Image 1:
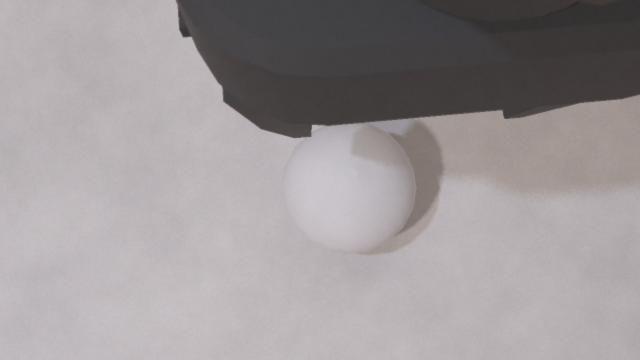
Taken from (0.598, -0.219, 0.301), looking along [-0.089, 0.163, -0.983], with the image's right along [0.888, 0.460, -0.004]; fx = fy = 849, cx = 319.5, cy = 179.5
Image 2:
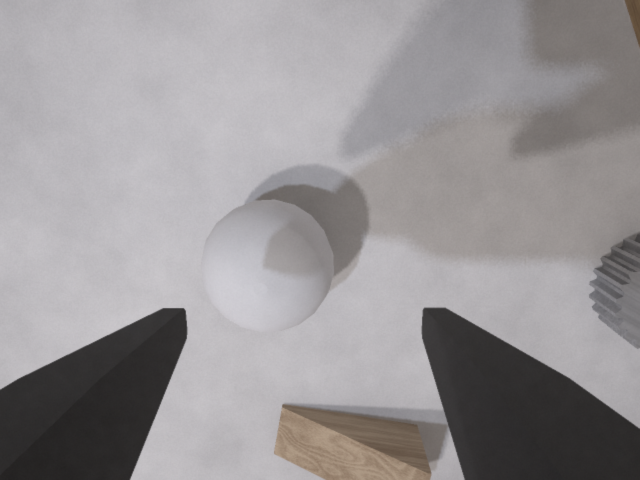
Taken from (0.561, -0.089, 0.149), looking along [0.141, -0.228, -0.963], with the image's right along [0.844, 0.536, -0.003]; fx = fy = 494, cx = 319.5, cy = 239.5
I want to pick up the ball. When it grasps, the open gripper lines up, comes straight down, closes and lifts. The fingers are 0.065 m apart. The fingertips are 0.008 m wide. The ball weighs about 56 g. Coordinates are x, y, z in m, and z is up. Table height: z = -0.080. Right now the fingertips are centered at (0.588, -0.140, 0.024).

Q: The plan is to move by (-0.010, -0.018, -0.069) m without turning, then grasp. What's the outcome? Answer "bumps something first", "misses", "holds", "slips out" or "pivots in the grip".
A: holds
